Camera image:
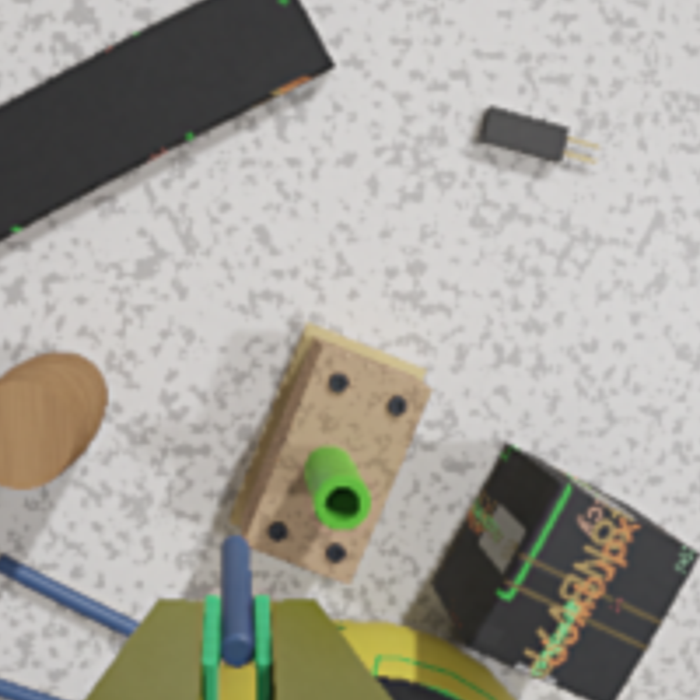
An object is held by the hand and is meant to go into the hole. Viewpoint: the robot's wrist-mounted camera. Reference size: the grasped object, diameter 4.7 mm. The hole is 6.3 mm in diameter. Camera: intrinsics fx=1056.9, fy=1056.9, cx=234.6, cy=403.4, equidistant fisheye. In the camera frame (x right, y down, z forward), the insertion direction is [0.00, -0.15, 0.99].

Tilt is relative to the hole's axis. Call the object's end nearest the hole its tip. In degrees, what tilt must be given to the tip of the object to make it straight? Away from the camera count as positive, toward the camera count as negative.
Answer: +2°
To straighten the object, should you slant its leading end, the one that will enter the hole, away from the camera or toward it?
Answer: away
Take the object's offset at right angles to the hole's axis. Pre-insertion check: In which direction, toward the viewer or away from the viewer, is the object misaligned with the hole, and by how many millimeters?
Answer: Away from the viewer, 1.0 mm
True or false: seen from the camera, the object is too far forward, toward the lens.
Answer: False
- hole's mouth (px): (342, 503)
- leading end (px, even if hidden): (235, 548)
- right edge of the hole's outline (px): (360, 500)
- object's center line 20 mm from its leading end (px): (236, 591)
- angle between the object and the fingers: 8°
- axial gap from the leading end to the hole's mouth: 10.6 mm
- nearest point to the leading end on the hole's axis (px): (349, 519)
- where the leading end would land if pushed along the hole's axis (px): (235, 530)
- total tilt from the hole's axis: 2°
